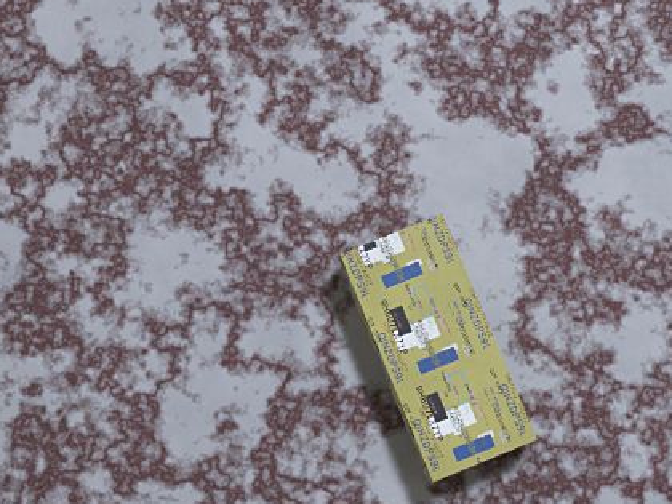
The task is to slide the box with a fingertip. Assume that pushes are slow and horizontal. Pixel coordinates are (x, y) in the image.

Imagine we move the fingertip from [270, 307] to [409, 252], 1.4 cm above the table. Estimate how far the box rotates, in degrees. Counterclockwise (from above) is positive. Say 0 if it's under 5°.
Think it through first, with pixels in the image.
In the image, it goes mostly right.
The center of mass is at [435, 349].
The push's line passes above the center of mass.
Pushing right, above the center of mass, turns it clockwise.
Answer: -39
